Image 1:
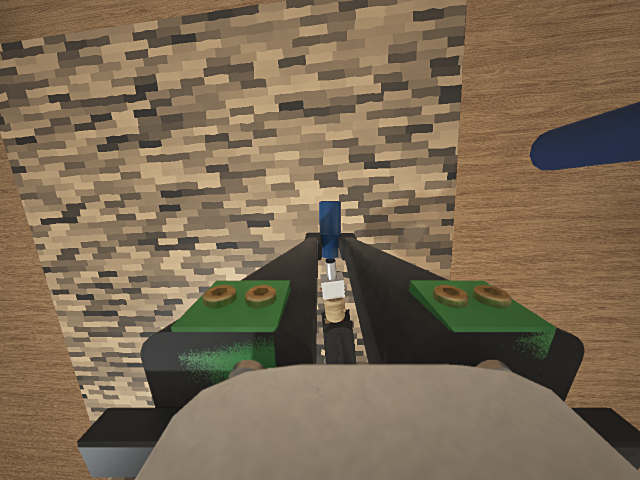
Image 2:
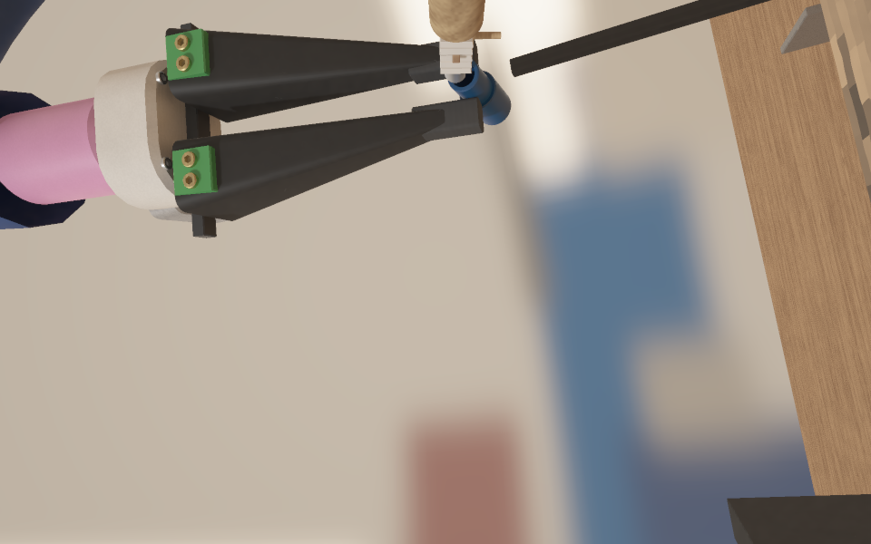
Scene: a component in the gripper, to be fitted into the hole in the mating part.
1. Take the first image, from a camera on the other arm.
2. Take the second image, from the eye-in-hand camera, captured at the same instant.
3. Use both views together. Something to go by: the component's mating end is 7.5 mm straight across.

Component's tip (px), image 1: (330, 260)
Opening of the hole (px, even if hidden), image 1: (330, 256)
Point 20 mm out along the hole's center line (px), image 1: (330, 284)
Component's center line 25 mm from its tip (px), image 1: (332, 288)
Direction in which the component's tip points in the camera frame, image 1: [-0.10, -0.87, -0.48]
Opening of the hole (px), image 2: (462, 74)
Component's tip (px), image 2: (455, 73)
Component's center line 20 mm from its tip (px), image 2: (455, 39)
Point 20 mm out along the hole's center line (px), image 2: (441, 51)
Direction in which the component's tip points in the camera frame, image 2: [0.03, 0.13, 0.99]
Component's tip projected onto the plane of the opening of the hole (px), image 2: (457, 75)
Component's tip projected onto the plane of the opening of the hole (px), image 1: (330, 257)
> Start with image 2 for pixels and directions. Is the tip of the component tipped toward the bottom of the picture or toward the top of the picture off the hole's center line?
Down
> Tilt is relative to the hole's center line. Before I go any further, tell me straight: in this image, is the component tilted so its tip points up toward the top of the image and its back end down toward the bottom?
No
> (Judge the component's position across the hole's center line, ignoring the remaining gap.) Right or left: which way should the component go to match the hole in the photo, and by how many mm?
Right, 2 mm
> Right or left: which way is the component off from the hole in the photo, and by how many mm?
Left, 2 mm
